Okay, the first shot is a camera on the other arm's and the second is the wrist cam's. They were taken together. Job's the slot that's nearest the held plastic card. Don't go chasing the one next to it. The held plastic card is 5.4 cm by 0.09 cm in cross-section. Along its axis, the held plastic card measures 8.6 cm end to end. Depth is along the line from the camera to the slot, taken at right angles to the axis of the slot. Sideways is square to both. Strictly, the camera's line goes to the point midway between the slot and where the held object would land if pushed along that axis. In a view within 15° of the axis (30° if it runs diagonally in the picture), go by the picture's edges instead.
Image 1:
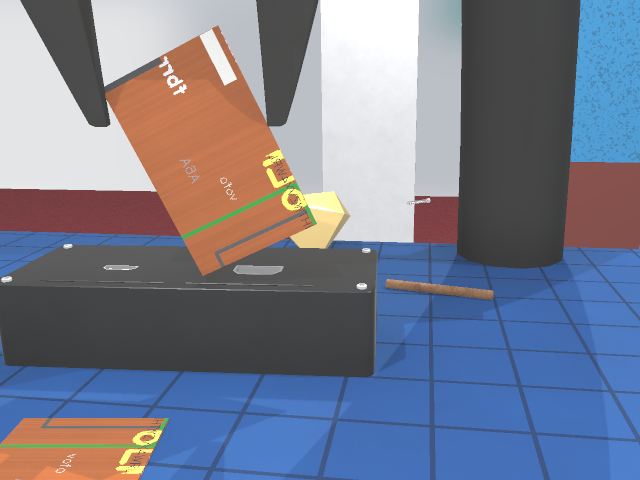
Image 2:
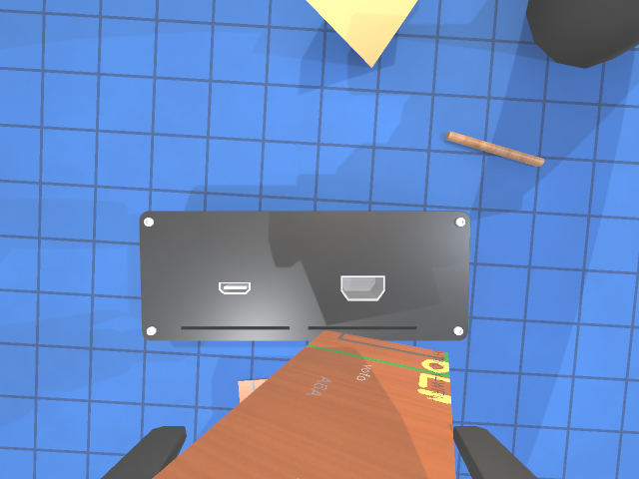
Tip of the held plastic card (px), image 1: (259, 250)
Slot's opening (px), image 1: (248, 284)
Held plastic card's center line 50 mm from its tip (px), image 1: (202, 141)
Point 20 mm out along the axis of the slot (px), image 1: (246, 238)
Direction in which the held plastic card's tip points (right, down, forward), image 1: [0.44, 0.88, 0.19]
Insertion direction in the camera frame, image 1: [0.01, 0.97, 0.25]
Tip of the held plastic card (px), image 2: (380, 341)
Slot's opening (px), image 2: (362, 328)
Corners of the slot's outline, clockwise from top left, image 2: (310, 326), (414, 326), (414, 329), (310, 329)
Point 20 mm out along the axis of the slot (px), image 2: (370, 346)
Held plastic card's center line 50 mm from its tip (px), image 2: (340, 414)
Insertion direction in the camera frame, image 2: [0.00, -0.04, 1.00]
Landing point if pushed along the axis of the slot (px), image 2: (373, 328)
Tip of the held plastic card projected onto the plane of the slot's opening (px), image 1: (260, 284)
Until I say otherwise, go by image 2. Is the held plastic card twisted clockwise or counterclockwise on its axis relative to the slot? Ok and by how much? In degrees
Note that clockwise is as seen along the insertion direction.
0 degrees
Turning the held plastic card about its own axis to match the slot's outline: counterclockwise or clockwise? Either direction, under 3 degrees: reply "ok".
ok
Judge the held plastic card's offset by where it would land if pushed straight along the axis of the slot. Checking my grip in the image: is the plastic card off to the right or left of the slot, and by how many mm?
Right, 4.8 mm
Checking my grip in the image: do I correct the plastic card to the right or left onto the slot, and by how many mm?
Left, 4.8 mm
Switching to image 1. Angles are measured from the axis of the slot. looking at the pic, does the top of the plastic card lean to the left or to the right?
left
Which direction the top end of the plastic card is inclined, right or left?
It is inclined to the left.
